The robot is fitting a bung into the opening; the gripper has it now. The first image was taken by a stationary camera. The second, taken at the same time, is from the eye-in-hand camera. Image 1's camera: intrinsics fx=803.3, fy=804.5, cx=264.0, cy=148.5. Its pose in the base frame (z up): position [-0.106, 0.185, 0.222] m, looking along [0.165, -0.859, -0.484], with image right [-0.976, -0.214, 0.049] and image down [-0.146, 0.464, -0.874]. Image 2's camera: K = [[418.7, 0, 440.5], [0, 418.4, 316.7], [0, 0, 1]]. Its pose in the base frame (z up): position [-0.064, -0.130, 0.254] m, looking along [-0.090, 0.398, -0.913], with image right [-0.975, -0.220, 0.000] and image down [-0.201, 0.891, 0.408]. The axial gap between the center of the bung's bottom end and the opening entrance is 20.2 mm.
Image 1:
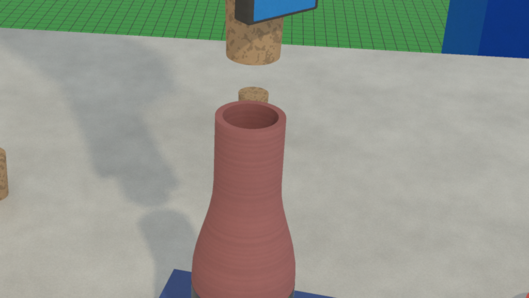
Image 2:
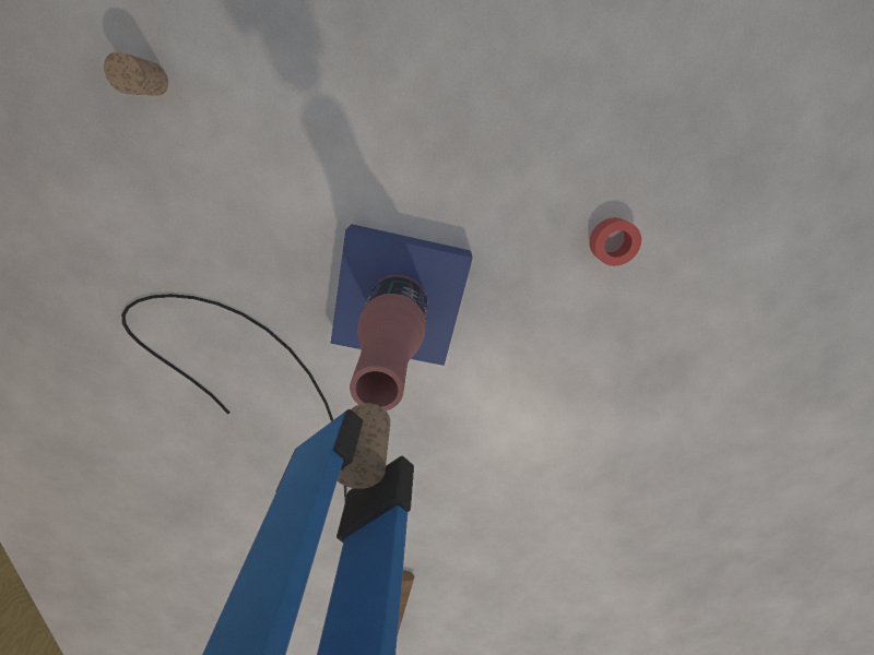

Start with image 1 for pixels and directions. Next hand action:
It's lined up and straight, so guide it straight in.
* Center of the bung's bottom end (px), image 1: (253,54)
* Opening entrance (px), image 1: (250,115)
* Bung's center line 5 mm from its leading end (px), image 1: (253,38)
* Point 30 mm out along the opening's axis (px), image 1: (254,23)
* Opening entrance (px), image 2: (376,389)
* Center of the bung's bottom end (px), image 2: (368,421)
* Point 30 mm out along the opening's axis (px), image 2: (364,439)
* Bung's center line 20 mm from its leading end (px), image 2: (358,461)
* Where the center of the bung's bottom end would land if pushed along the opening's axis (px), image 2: (376,389)
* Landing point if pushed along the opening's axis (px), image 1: (250,116)
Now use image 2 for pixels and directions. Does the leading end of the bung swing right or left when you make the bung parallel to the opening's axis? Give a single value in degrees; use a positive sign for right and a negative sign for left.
0
